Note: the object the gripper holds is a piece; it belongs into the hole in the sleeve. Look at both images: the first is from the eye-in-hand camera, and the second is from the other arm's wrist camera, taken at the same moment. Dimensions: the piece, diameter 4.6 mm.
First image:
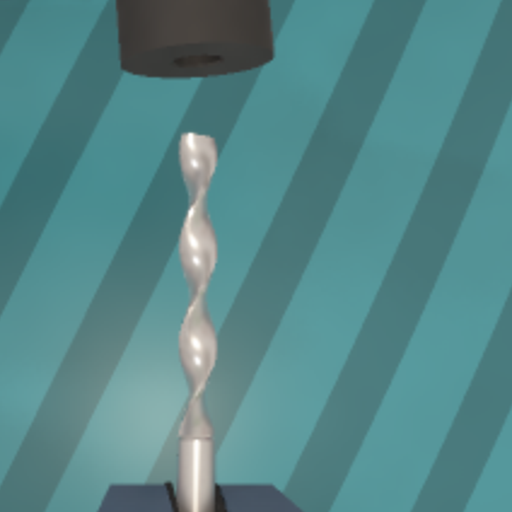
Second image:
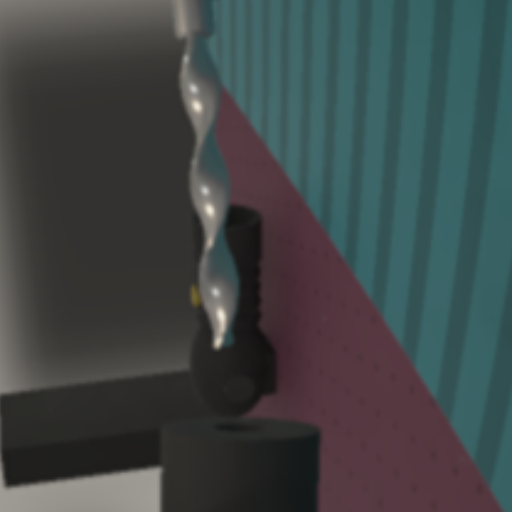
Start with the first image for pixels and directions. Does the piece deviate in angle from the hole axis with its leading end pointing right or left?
right
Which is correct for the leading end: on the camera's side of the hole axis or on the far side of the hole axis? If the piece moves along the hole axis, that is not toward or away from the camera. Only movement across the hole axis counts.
camera's side
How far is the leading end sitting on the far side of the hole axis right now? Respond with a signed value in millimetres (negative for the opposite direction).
-2
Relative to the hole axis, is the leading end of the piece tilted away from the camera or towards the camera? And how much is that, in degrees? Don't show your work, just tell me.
away, 6°
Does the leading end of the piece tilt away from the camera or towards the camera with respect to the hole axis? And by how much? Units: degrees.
away, 6°
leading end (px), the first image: [198, 137]
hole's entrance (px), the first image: [197, 61]
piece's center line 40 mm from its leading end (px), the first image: [196, 472]
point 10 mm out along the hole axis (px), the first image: [203, 140]
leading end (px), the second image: [223, 344]
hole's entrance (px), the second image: [241, 427]
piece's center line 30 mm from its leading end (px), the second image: [201, 86]
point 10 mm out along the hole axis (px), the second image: [242, 343]
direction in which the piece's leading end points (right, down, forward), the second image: [0.10, 0.97, 0.22]
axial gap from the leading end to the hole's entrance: 10 mm
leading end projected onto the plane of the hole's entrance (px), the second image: [222, 428]
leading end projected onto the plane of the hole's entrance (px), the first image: [191, 57]
